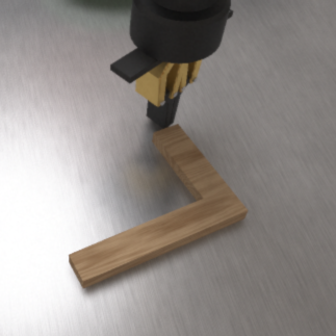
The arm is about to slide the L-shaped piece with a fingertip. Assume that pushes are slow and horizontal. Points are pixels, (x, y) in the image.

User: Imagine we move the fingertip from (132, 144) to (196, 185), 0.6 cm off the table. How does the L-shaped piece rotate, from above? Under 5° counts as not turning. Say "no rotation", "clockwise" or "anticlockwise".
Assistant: clockwise
